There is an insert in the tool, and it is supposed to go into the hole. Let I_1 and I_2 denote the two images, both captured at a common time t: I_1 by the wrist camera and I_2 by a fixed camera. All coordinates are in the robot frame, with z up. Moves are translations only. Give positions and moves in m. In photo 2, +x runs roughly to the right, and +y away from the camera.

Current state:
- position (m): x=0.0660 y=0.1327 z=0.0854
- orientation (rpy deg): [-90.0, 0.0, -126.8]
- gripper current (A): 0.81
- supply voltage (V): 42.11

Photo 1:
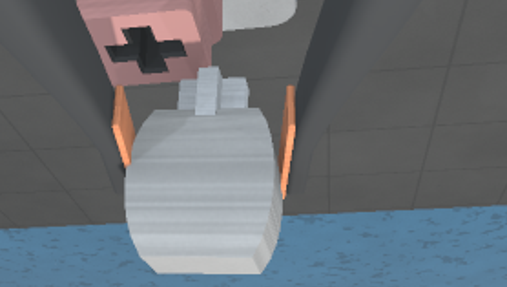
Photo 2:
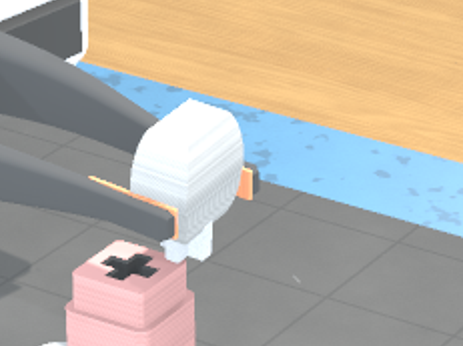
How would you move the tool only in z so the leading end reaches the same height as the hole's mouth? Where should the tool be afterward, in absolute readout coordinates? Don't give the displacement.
x=0.0660 y=0.1327 z=0.0834

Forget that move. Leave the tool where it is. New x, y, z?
x=0.0660 y=0.1327 z=0.0854

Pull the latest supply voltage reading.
42.11 V
